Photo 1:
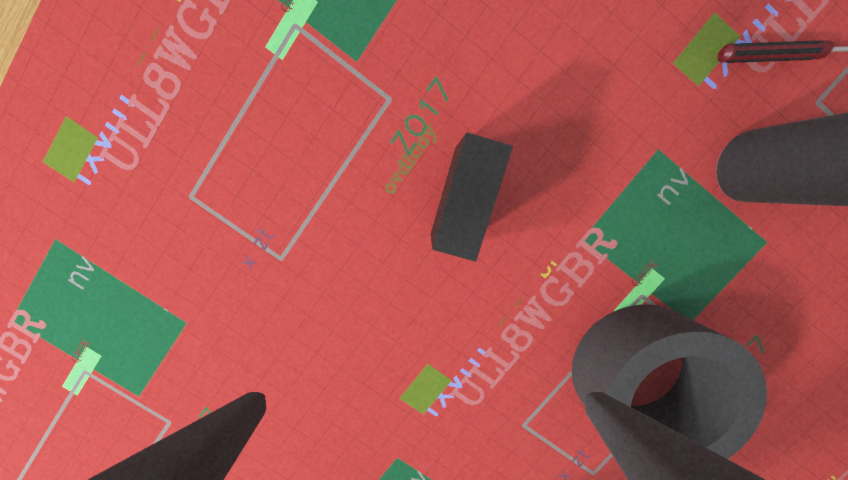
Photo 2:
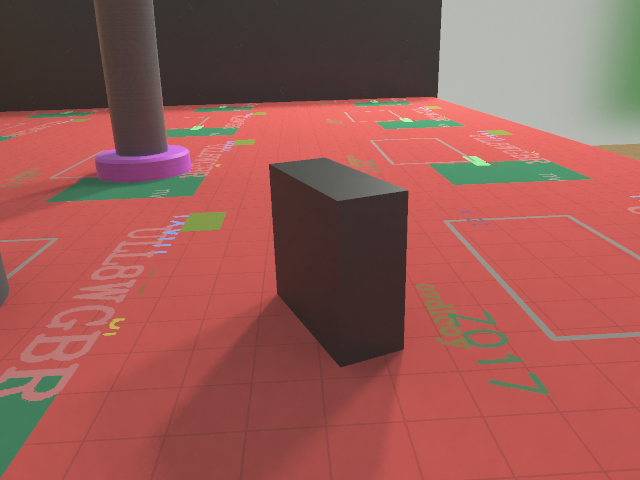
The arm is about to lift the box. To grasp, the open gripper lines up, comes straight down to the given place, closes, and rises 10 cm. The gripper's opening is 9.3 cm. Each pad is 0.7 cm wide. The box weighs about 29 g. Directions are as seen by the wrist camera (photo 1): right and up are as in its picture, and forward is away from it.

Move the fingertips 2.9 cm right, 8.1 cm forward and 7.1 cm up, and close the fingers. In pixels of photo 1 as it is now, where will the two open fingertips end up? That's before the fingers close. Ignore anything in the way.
(393, 198) and (559, 197)

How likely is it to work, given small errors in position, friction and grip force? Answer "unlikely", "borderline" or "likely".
unlikely
